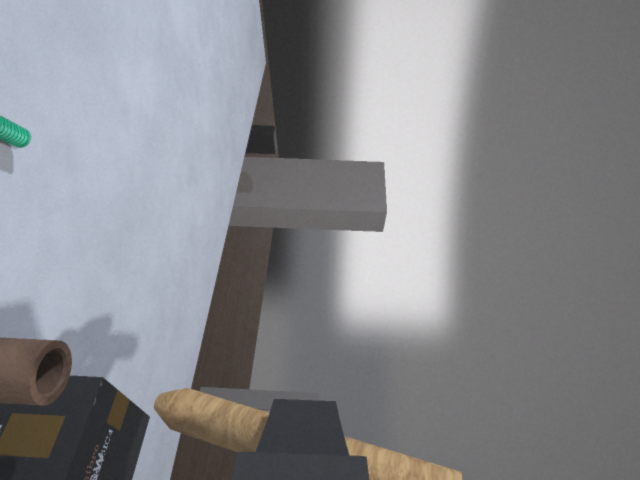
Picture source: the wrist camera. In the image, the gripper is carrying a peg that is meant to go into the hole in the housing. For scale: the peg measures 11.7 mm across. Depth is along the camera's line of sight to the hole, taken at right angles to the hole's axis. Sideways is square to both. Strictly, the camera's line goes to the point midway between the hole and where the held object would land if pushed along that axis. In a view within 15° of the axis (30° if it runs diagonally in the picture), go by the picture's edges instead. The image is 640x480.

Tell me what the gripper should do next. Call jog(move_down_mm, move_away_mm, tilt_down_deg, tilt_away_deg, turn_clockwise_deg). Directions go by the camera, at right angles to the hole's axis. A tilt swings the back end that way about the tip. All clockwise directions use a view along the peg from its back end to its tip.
jog(-6.5, -6.3, -12, 10, 0)
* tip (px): [159, 401]
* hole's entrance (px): [52, 372]
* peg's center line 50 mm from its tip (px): [320, 454]
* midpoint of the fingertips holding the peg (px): [303, 429]
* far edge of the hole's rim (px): [64, 373]
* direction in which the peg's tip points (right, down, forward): [-0.95, -0.17, 0.26]
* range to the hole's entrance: 14.7 cm
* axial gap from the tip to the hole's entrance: 30 mm
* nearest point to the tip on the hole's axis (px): [155, 377]
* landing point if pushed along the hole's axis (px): [59, 396]
